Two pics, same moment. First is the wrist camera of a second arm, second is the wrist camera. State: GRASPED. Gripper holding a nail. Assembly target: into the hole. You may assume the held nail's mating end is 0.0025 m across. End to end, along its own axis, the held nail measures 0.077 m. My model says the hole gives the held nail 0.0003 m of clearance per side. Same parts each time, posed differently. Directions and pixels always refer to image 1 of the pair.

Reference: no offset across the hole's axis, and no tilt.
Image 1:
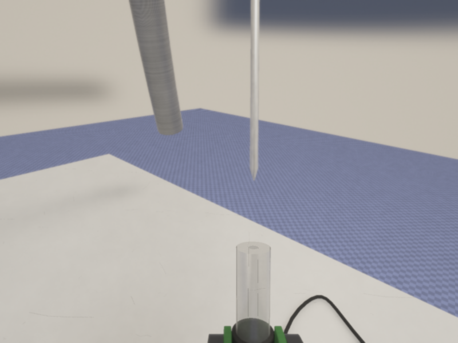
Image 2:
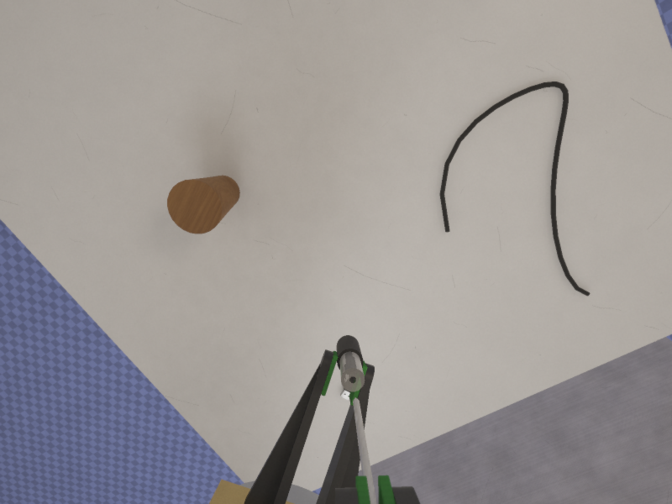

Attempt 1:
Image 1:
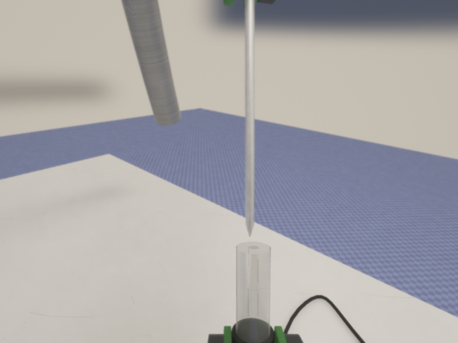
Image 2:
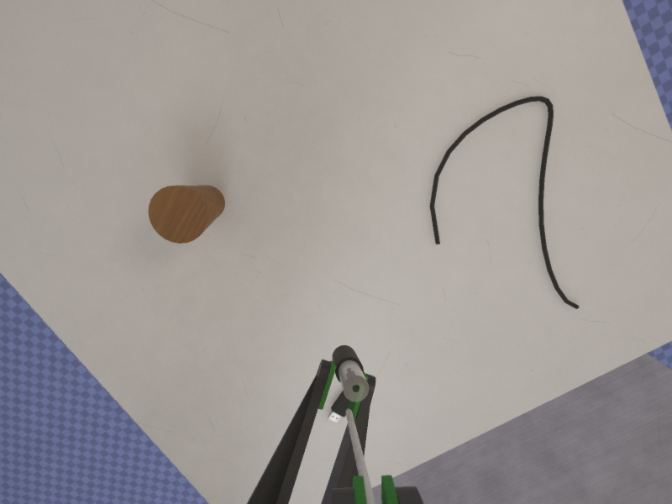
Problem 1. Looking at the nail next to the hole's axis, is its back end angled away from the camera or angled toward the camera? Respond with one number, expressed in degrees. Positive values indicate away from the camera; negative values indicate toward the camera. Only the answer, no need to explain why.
0
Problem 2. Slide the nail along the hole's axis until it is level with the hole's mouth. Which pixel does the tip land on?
(249, 256)

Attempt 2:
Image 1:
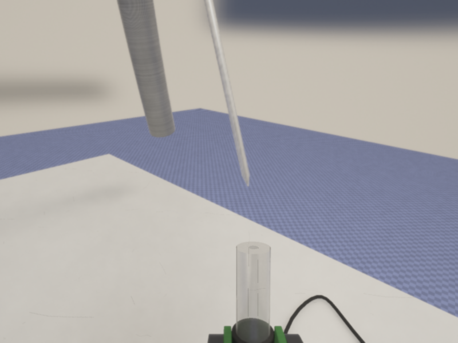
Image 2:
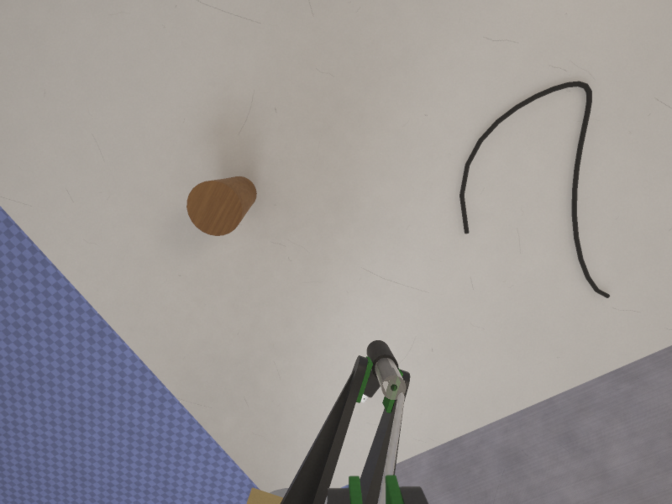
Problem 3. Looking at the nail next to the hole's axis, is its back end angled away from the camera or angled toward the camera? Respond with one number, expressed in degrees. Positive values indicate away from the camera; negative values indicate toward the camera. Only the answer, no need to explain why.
-8
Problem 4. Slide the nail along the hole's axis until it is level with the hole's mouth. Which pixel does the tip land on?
(247, 242)

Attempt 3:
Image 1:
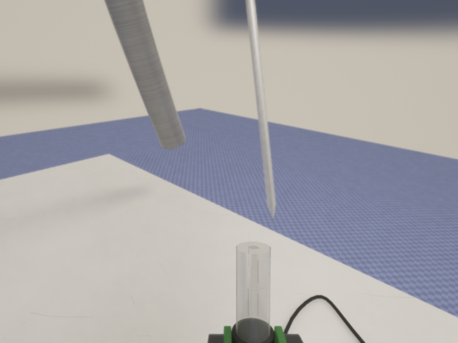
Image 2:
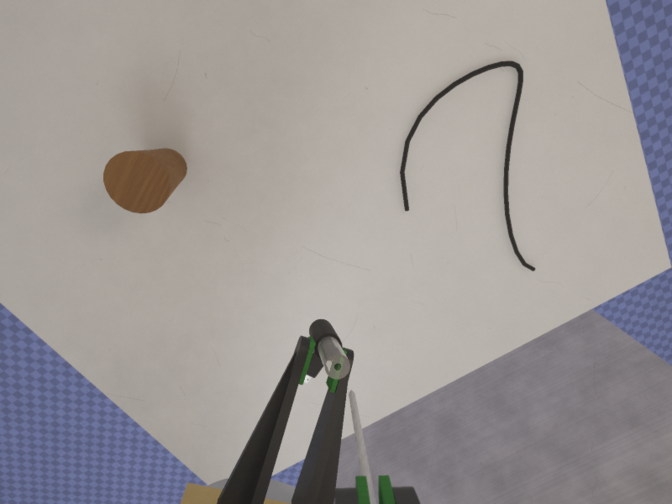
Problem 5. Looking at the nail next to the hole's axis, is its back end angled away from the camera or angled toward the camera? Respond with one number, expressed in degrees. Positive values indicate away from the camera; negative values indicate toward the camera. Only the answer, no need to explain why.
-3
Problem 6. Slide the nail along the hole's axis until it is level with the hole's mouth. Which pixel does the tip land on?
(272, 252)

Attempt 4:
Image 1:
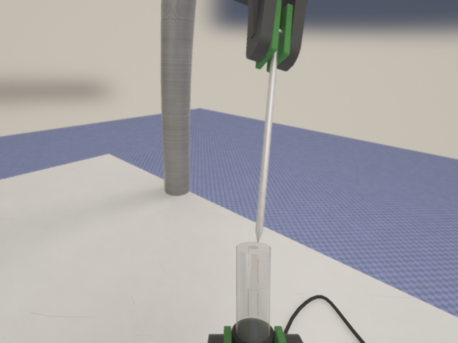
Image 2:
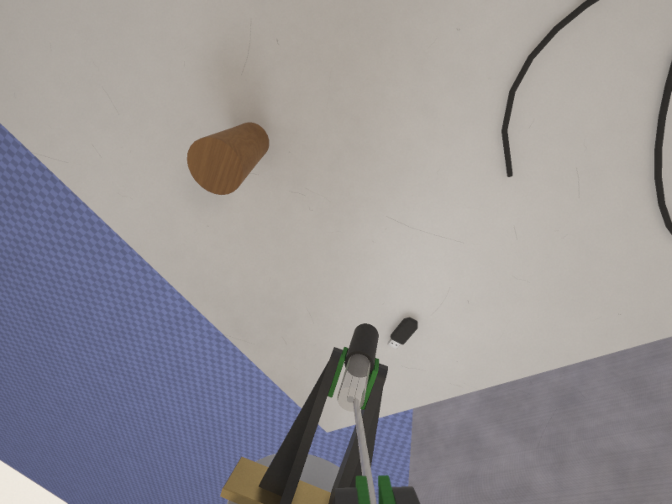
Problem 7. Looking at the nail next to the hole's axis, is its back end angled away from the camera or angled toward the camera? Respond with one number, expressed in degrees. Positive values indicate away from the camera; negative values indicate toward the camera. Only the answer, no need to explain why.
16
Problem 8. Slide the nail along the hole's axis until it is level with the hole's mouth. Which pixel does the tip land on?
(257, 245)
